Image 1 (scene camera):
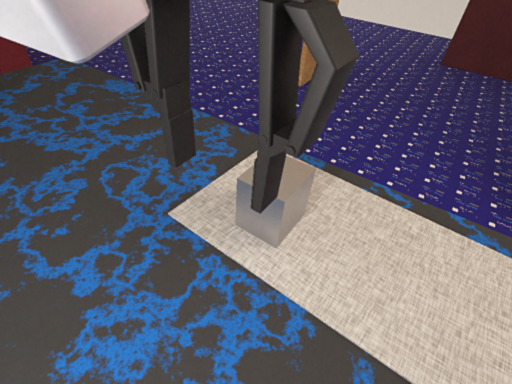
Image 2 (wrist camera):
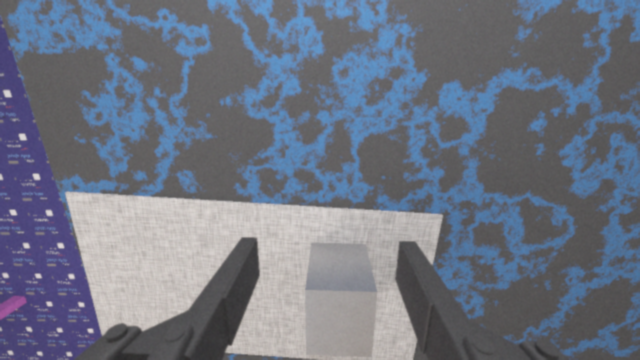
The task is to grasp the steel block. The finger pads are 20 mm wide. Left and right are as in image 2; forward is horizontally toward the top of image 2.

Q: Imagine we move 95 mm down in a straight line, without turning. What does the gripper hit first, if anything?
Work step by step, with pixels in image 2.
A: Path of the gripper's tip: [327, 258] to [328, 189]
Height above the table: 137 mm to 42 mm
Nothing is in the way.
Answer: Nothing
